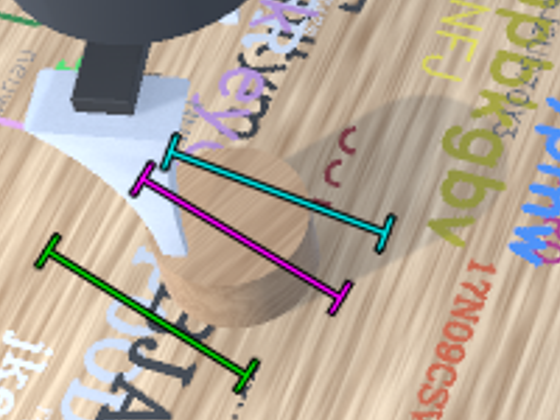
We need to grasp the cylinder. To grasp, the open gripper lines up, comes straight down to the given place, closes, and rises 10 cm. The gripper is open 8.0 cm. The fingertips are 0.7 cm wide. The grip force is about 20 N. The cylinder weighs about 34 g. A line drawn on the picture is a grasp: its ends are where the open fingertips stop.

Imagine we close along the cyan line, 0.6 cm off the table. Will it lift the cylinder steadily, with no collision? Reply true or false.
false
